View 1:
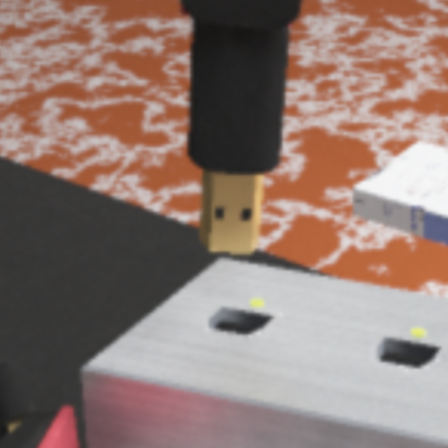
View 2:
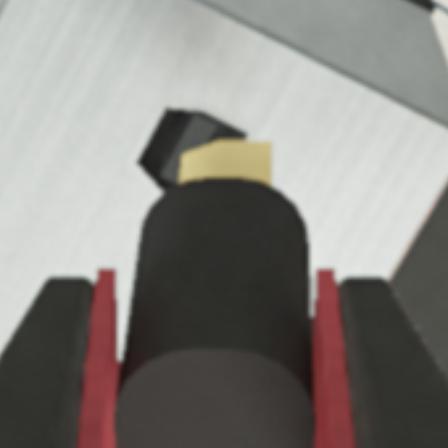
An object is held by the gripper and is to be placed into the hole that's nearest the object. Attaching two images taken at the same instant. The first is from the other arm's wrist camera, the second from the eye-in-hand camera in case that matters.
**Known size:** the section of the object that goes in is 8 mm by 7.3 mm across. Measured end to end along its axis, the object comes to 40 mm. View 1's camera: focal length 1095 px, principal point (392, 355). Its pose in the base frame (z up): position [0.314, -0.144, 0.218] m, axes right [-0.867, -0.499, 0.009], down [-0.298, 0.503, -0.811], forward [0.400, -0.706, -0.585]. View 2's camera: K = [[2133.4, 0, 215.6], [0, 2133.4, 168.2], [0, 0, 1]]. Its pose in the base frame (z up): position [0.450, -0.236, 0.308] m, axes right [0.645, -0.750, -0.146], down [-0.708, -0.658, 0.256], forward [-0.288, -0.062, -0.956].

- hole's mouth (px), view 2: (188, 154)
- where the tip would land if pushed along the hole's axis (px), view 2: (227, 143)
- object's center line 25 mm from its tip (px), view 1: (239, 62)
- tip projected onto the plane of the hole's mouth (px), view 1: (230, 312)

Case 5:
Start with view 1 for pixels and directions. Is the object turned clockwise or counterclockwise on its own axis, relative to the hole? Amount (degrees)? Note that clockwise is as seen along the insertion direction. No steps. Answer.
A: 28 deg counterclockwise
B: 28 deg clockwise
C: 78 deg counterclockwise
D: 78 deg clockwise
A

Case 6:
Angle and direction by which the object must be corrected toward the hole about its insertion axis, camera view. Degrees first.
28° clockwise
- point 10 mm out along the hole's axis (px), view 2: (187, 193)
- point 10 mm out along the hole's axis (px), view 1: (237, 255)

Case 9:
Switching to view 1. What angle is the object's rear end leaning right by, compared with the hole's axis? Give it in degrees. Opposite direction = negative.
3

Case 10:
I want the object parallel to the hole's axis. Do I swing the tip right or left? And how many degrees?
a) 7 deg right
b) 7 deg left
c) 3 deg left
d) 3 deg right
d

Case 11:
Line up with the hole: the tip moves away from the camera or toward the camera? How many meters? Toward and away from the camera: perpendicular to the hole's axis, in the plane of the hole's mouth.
toward, 0.0033 m

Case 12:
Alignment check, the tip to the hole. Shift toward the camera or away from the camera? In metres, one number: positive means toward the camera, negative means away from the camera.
0.0033

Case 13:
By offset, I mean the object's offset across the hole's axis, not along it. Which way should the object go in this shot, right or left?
It should go right.

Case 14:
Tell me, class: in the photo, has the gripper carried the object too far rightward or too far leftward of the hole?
It has carried it too far leftward.
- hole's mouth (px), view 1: (238, 321)
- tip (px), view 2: (227, 185)
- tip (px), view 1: (229, 242)
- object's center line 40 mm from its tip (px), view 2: (213, 430)

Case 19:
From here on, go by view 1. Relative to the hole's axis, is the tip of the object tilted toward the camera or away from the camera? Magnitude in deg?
away, 1 deg

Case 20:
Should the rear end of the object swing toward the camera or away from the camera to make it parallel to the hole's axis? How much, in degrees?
away, 1 deg

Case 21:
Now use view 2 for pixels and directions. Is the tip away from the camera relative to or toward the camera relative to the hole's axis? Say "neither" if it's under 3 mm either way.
neither

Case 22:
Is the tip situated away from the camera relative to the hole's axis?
no
